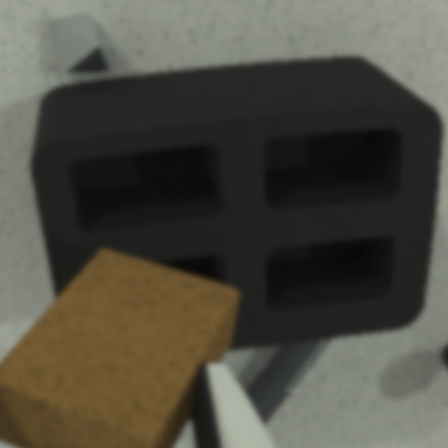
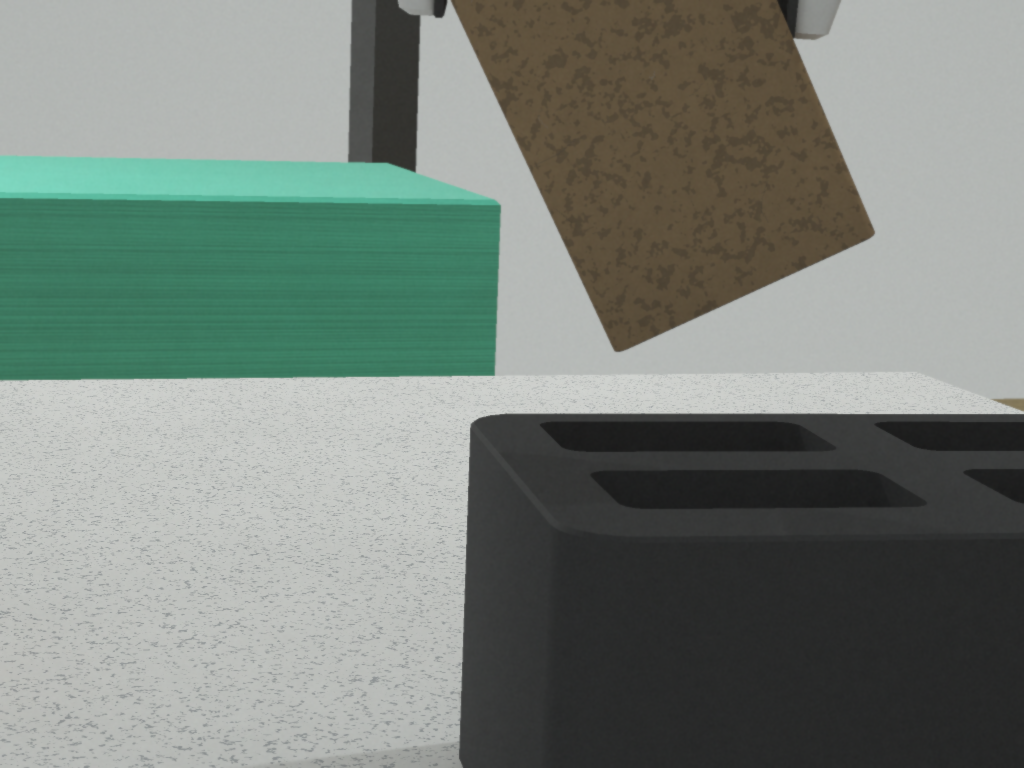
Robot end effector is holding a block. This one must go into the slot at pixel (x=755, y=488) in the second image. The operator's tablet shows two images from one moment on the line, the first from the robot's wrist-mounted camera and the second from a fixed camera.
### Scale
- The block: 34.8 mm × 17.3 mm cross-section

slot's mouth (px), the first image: (158,293)
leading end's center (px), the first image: (165,298)
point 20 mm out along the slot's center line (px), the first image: (166,336)
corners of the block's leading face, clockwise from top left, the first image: (99,247), (240,290), (229,349), (97,305)
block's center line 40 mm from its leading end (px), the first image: (88,407)
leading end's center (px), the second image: (736,281)
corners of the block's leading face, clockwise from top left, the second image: (605,323), (850,211), (878,235), (615,355)
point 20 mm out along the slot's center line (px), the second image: (765,324)
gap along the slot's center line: 24 mm
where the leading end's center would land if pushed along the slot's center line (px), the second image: (726,463)
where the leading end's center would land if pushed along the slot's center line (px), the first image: (155,249)

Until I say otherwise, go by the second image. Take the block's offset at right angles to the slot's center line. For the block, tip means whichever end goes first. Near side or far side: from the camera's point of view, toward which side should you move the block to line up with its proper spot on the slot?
Near side

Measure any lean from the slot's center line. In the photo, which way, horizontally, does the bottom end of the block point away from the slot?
Right

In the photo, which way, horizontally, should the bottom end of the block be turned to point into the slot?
Left

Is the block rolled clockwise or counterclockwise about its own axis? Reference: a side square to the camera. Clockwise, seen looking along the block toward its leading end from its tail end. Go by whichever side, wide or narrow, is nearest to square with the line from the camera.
counterclockwise

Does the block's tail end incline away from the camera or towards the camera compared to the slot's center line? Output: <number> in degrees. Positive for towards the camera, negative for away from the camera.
9

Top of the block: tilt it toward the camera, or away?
Away

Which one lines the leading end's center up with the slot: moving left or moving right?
right

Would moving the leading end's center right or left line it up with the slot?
right

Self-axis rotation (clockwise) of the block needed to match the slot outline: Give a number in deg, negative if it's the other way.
-10

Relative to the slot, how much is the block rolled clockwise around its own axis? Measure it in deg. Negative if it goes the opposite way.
10
